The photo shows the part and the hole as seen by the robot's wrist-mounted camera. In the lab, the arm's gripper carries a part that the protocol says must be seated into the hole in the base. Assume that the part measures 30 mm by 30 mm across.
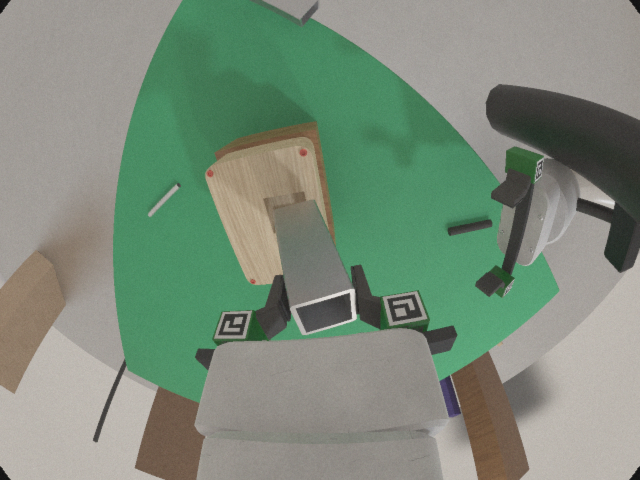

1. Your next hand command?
Tilt the part's back end 15° to the left and 3° toward the viewer, pivoting on its tip. Move the part 8.4 mm to the left and 4.2 mm away from the viewer. Then push it straight in.
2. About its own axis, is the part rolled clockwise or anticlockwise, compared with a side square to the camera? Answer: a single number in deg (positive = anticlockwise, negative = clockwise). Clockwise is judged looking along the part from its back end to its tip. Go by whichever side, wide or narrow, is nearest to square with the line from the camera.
-2
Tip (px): (297, 221)
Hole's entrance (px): (287, 213)
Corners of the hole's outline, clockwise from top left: (263, 198), (304, 191), (311, 227), (273, 233)
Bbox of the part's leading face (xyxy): [271, 198, 321, 243]
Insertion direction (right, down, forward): [0.00, -0.56, 0.83]
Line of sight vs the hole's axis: 29°
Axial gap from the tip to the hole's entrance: 16.9 mm
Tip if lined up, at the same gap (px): (285, 224)
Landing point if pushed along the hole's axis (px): (299, 210)
